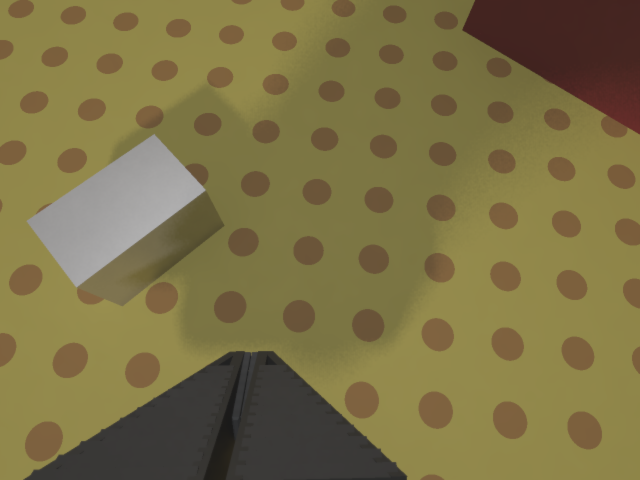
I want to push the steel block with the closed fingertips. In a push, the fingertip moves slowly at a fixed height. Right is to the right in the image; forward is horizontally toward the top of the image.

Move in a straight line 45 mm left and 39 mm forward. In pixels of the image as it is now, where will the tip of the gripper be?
(110, 228)

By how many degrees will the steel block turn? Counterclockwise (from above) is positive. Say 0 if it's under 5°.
-42
